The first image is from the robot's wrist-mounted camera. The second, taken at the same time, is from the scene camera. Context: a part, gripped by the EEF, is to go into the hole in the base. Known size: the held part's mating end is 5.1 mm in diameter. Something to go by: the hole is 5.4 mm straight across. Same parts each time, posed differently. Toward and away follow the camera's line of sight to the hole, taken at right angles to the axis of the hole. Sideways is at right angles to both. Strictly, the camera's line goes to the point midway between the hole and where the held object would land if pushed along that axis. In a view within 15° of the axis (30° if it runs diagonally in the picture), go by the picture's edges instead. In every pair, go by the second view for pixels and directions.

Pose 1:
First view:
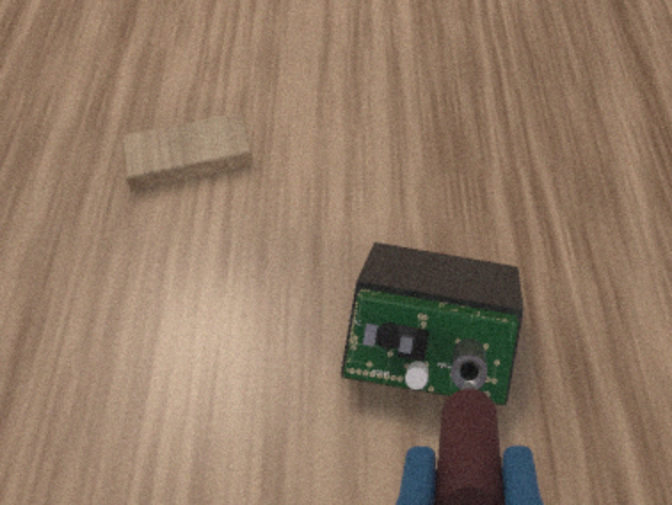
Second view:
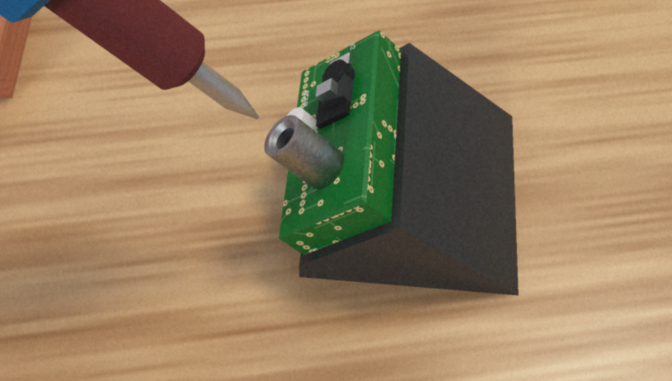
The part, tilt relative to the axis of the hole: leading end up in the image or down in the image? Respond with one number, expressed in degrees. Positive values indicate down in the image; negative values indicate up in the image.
0
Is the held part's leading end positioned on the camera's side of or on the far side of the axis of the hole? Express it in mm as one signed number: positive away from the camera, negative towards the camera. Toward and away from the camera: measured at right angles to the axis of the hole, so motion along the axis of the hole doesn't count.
0
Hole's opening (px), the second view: [281, 135]

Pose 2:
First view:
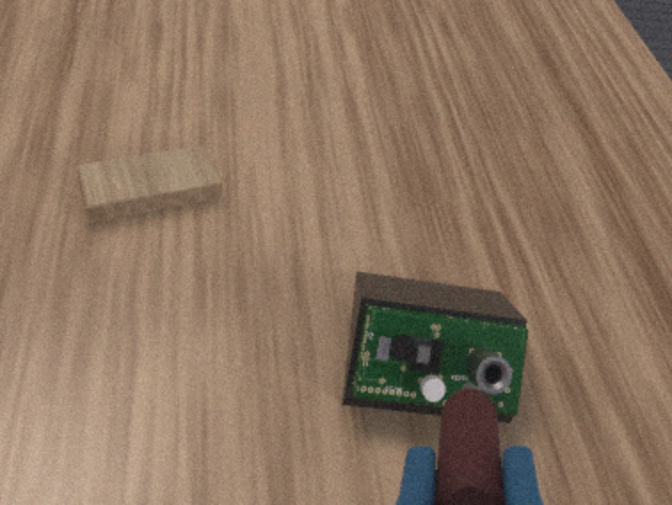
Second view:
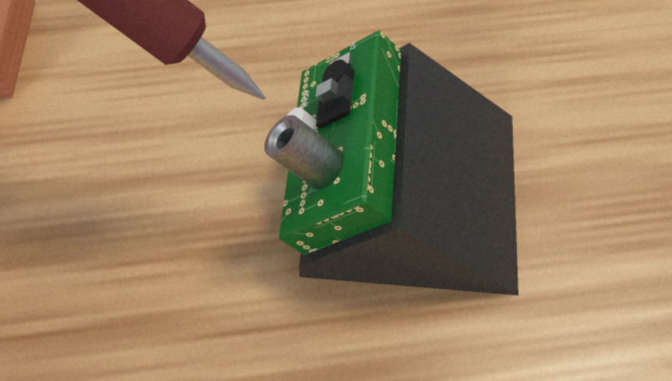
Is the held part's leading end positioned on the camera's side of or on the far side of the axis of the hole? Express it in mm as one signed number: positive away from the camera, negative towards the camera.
7
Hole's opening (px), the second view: [281, 135]

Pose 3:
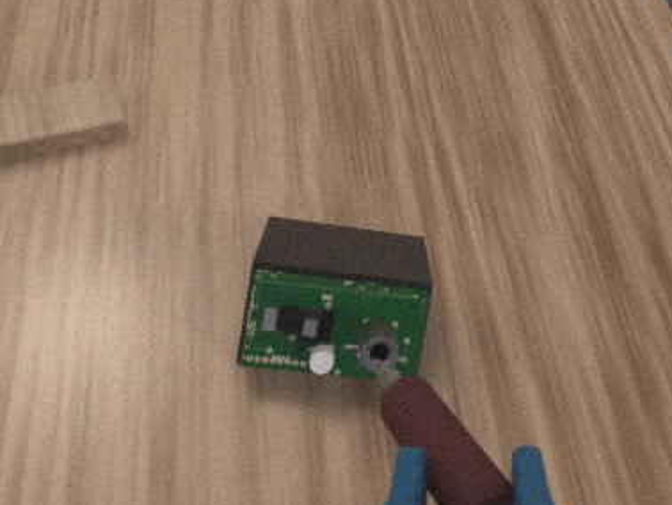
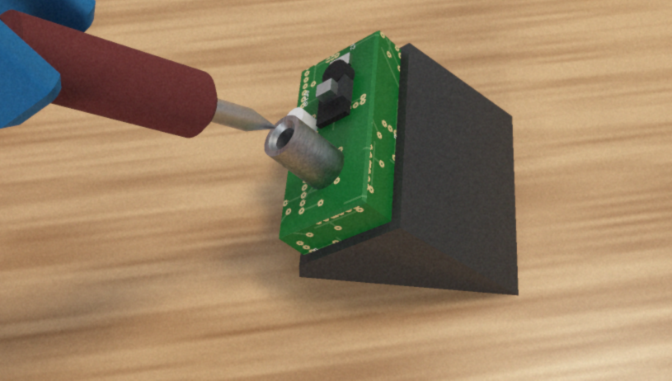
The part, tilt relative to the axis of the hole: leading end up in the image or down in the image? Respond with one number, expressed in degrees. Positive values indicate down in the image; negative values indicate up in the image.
-16
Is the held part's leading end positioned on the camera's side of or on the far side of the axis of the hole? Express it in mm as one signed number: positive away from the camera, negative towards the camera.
1
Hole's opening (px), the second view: [281, 135]

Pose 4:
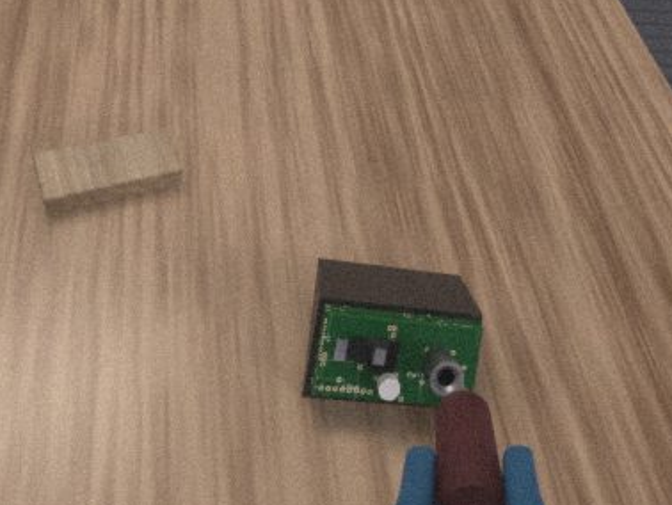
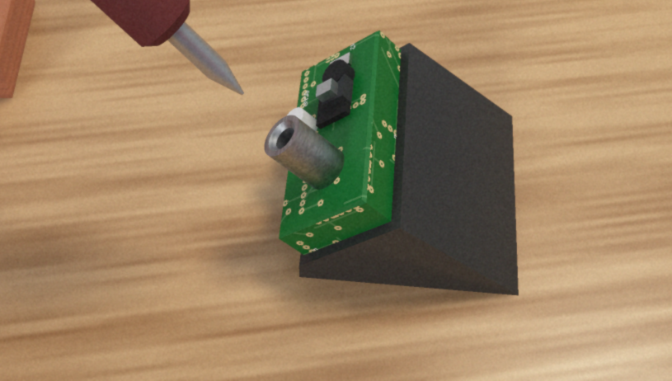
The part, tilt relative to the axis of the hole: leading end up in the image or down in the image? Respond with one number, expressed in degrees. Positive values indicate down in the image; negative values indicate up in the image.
6
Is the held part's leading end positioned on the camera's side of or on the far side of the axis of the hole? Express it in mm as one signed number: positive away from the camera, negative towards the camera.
-2
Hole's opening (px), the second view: [281, 135]
